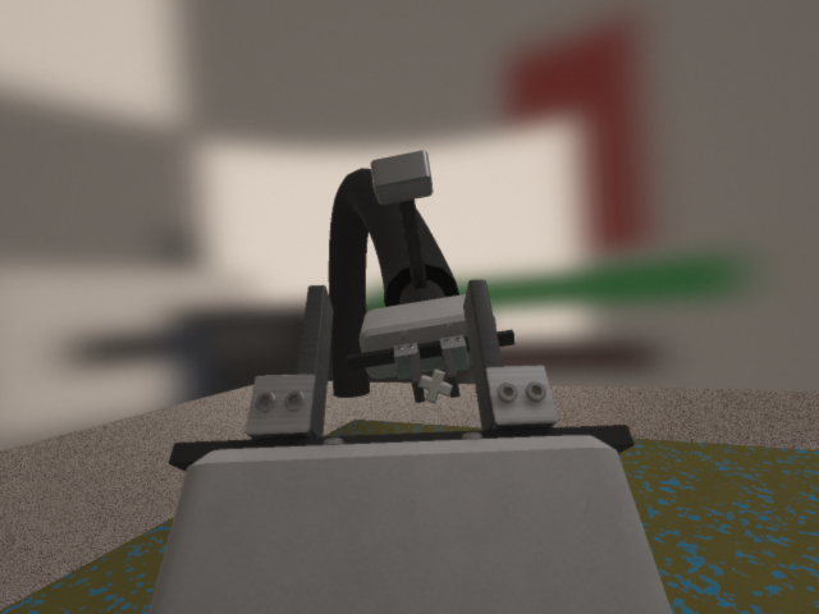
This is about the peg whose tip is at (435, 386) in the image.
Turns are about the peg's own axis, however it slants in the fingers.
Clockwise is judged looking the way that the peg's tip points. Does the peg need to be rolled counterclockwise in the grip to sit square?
No
